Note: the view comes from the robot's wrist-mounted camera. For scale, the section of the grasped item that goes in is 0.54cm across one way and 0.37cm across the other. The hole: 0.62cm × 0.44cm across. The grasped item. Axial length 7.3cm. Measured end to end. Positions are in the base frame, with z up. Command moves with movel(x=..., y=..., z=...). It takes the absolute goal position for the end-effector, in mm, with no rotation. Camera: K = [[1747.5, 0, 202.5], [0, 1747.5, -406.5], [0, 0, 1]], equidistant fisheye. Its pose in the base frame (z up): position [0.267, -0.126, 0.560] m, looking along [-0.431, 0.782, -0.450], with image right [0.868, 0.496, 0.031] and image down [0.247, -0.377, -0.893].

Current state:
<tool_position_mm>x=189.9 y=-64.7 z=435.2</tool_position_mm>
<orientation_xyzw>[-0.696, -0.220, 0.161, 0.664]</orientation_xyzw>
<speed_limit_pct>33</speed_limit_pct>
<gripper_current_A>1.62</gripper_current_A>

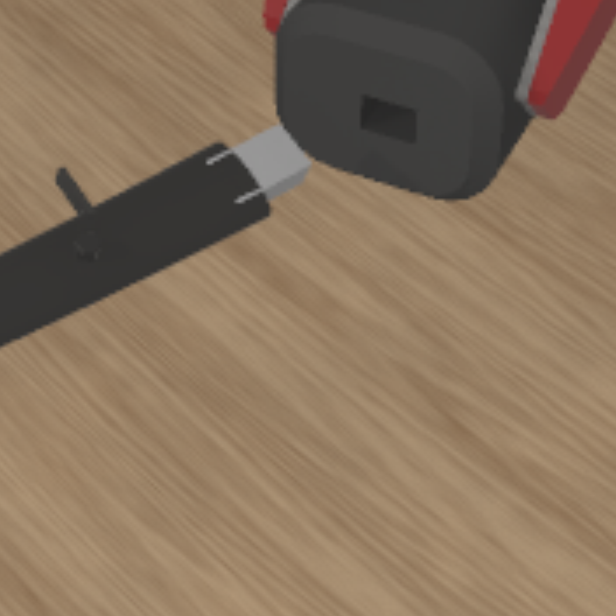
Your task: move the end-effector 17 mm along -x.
movel(x=172.9, y=-64.7, z=435.2)
